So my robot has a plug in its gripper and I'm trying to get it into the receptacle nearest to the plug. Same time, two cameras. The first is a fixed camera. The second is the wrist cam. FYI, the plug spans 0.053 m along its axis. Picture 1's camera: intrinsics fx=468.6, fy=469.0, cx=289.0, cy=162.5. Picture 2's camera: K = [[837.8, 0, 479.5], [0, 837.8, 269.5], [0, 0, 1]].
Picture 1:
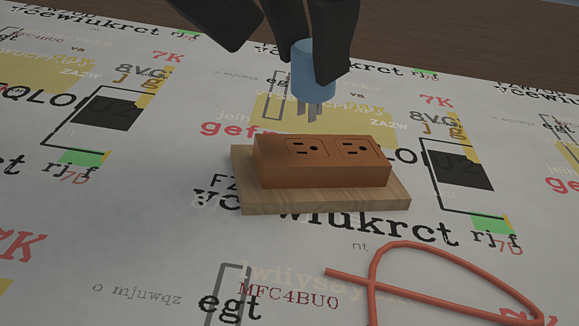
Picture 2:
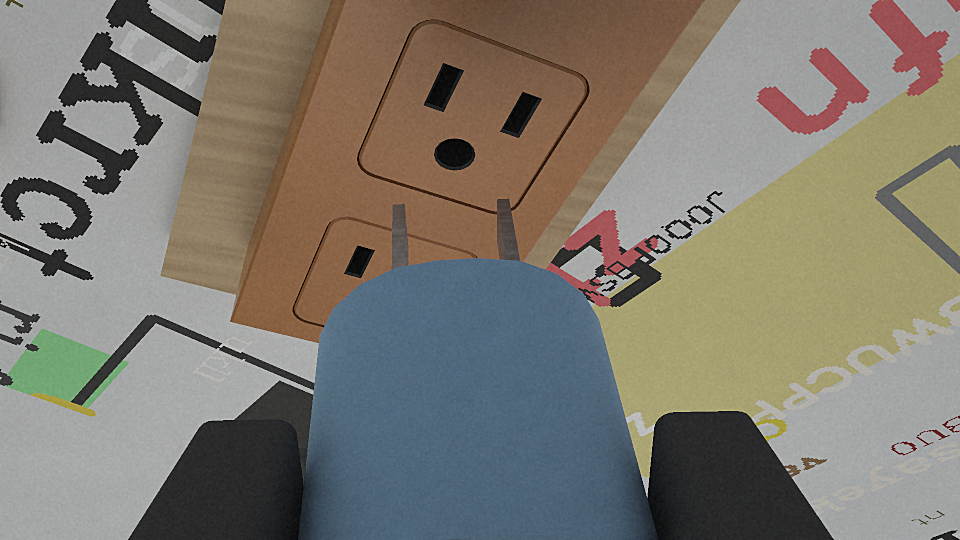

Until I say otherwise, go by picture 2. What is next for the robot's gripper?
Swing the plug's rear end 3.1° left and 7.8° farther from the camera, pivoting on its tip. Turn it 24.0° clockwise, as seen from its rear end. Move the plug 2.4 mm right and 2.5 mm farther from the camera. Then push it straight in.
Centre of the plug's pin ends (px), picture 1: [312, 116]
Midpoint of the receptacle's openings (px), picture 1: [306, 148]
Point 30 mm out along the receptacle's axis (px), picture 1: [313, 113]
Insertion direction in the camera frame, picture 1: [-0.14, 0.83, 0.54]
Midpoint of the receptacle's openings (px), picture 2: [469, 127]
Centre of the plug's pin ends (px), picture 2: [453, 253]
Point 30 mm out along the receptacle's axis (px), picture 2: [471, 270]
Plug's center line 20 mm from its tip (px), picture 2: [461, 365]
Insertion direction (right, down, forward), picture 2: [-0.02, -0.73, 0.68]
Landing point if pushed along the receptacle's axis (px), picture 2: [453, 113]
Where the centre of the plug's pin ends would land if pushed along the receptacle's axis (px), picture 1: [305, 150]
